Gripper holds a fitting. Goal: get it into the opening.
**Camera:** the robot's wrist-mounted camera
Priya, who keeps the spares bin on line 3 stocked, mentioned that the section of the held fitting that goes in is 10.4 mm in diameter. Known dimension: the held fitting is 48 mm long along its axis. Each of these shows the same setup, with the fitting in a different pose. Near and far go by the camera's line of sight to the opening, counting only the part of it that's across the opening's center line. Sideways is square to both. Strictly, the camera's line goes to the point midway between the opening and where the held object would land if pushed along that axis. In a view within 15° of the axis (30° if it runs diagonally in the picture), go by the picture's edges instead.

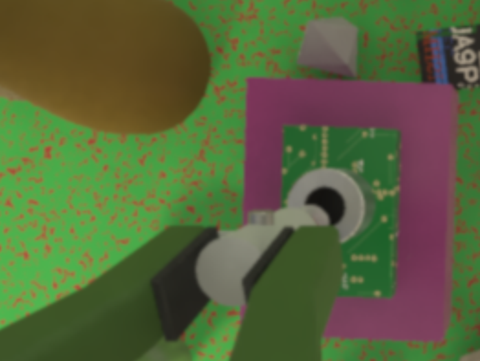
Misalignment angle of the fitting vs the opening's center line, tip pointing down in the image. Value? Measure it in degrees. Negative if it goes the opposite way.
-6
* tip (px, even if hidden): (310, 223)
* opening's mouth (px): (324, 207)
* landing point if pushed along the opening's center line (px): (325, 219)
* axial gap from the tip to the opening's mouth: 13 mm

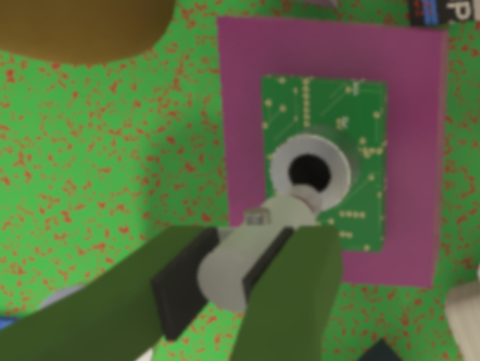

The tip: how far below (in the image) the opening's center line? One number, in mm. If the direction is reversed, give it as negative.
5

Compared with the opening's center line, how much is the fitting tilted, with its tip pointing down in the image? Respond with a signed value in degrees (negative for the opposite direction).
-1

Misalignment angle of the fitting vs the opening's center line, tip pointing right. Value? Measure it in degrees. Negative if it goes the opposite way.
-2
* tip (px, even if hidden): (303, 202)
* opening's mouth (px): (309, 174)
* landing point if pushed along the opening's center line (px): (315, 190)
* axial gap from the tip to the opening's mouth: 11 mm

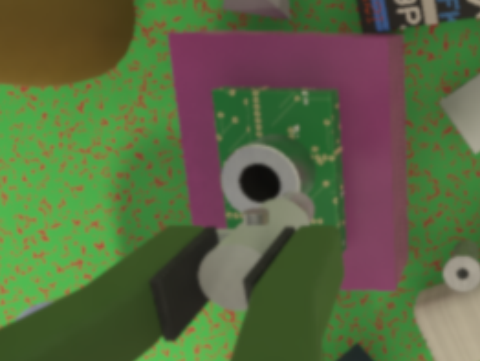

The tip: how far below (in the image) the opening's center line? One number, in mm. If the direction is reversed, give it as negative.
3

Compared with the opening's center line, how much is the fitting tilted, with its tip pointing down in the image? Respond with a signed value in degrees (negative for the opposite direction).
2

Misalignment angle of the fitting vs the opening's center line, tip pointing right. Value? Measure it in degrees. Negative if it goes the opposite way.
-6
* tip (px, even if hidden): (295, 208)
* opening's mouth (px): (259, 183)
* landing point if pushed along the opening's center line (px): (310, 194)
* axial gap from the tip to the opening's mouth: 13 mm

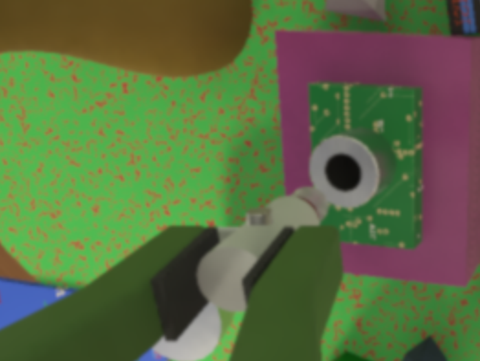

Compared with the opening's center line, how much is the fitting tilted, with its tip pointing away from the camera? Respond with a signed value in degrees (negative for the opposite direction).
8

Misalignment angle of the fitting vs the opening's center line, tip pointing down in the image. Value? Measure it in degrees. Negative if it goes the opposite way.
-6
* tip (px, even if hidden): (310, 204)
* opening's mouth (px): (343, 172)
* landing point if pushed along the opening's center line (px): (348, 182)
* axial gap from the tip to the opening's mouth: 25 mm

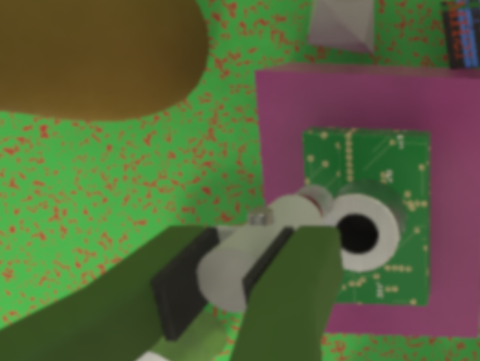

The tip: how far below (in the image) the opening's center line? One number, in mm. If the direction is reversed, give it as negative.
-10

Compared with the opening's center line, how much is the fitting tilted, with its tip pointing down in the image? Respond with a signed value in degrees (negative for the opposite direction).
-1

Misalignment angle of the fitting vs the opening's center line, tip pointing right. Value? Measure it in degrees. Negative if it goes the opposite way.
2
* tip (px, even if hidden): (315, 202)
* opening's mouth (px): (356, 234)
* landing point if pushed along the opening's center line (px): (316, 201)
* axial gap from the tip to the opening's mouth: 1 mm

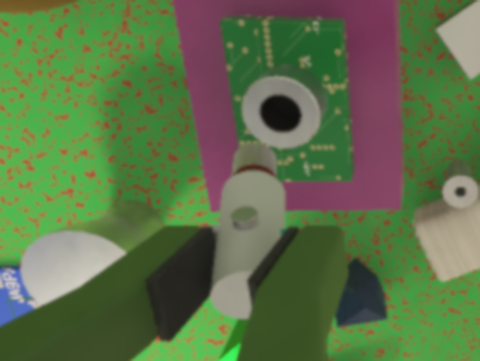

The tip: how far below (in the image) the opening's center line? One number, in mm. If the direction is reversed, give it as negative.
2

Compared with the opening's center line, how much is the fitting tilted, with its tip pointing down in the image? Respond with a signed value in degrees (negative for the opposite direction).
-14

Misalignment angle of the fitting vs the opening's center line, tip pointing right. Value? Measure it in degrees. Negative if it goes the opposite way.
-10
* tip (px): (255, 159)
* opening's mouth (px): (280, 113)
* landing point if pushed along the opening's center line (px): (282, 120)
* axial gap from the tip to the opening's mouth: 31 mm

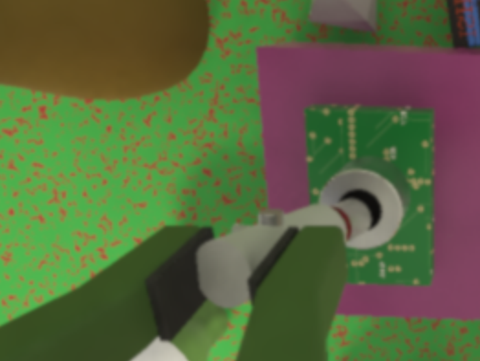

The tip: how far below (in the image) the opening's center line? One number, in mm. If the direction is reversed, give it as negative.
1

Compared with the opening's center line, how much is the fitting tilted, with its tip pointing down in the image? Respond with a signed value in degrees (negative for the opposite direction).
5

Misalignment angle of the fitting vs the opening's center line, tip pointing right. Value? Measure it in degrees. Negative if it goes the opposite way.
18
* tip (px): (354, 217)
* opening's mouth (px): (359, 210)
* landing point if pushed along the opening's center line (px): (356, 214)
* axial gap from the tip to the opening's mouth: 2 mm

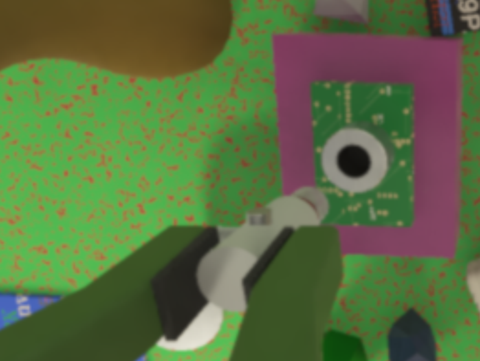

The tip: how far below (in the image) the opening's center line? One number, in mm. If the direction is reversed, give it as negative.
0

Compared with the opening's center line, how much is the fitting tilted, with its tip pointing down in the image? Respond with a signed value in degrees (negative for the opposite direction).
0

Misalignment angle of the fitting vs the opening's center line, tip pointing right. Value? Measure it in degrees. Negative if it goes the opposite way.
0
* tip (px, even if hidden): (310, 204)
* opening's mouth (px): (353, 161)
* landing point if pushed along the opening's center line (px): (353, 161)
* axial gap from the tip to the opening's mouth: 49 mm
